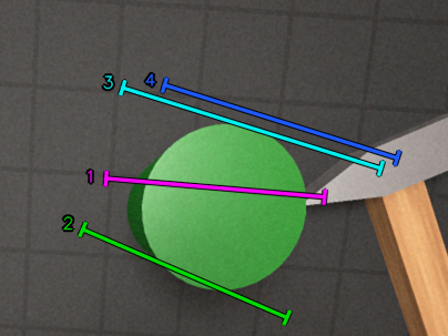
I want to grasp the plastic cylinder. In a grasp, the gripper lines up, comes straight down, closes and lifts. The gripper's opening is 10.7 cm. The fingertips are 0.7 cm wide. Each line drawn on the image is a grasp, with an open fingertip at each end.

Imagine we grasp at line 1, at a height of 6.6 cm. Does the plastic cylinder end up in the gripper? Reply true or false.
true
